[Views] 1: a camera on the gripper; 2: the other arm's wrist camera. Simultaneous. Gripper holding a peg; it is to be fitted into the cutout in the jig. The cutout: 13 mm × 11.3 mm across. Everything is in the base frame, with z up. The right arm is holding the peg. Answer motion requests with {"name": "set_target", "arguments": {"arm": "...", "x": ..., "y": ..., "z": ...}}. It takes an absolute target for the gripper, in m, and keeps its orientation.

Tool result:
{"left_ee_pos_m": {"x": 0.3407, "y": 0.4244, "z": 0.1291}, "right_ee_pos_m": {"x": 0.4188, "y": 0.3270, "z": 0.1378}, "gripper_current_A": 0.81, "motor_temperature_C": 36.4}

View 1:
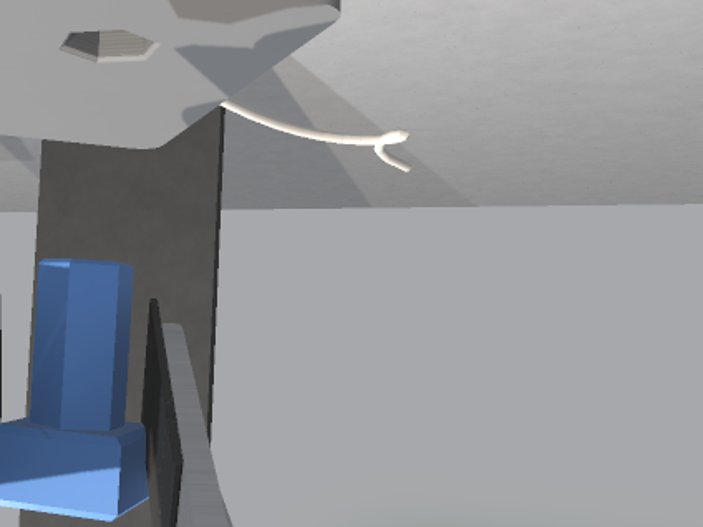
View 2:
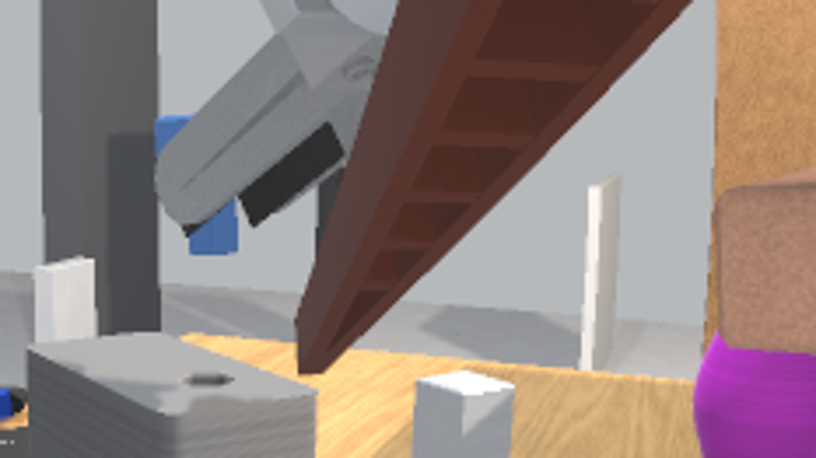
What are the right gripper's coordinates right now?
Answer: {"x": 0.4188, "y": 0.3270, "z": 0.1378}

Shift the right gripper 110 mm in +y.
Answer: {"name": "set_target", "arguments": {"arm": "right", "x": 0.4188, "y": 0.4370, "z": 0.1378}}
